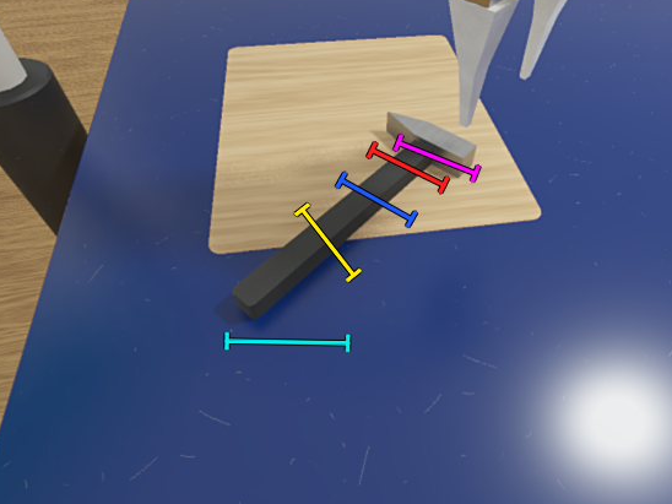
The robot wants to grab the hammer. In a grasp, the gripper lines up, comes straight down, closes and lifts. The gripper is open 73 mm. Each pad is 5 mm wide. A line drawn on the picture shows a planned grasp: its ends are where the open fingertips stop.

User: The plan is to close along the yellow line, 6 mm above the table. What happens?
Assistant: It swings in the fingers, since they grip too far from its center of mass.
